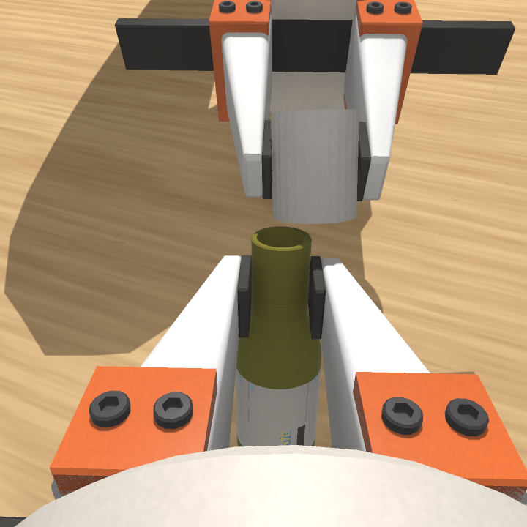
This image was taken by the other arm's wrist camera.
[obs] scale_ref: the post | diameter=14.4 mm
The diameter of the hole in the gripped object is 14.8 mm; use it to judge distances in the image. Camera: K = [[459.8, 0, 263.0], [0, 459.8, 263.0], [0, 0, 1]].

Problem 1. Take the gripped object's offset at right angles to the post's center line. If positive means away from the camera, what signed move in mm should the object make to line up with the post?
-9.0 mm
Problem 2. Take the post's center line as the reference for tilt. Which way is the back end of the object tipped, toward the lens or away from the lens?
Away from the lens
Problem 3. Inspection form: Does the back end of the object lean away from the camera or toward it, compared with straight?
The back end leans 11° away from the camera.
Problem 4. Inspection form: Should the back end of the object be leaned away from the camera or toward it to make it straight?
The back end should be leaned 11° toward the camera.
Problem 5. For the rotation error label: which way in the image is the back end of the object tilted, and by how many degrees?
Left, 3°
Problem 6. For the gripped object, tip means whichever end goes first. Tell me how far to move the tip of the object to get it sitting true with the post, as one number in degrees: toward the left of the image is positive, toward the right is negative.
3°
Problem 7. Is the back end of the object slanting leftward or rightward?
It slants leftward.
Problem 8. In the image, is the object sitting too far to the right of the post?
Yes
